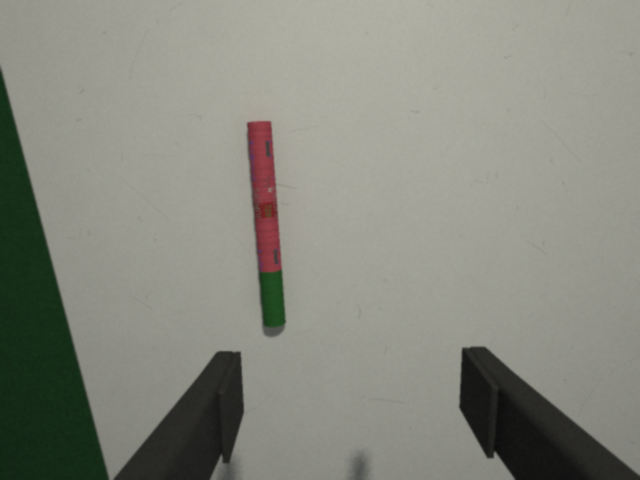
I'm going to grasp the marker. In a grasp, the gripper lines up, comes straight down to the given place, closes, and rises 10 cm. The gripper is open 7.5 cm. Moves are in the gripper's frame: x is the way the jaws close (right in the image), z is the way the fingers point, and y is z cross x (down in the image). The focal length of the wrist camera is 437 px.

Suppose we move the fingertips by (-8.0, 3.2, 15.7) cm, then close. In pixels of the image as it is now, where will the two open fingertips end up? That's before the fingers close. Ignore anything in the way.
(169, 313) and (274, 311)

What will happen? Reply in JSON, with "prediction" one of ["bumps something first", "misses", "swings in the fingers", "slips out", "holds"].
{"prediction": "bumps something first"}

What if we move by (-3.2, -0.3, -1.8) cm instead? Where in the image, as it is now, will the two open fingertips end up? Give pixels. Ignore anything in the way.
(127, 402) and (374, 398)

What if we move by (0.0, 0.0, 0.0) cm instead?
(242, 382) and (460, 378)

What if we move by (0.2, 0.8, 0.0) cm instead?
(250, 403) and (465, 399)

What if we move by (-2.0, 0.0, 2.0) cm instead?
(199, 356) and (391, 352)
